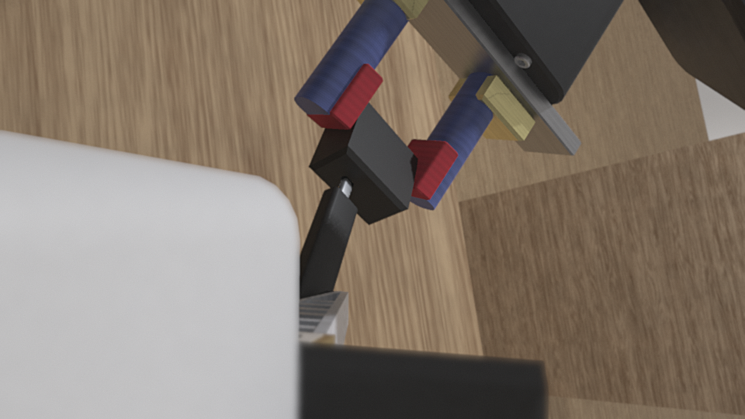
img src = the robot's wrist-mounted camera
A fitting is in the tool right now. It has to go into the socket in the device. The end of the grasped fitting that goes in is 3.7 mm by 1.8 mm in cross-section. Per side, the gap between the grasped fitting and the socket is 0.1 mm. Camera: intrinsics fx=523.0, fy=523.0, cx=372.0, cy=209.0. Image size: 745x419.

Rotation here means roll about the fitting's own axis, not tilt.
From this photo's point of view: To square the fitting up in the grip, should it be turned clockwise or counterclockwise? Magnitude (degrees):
23 deg clockwise
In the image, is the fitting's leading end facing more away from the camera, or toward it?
away
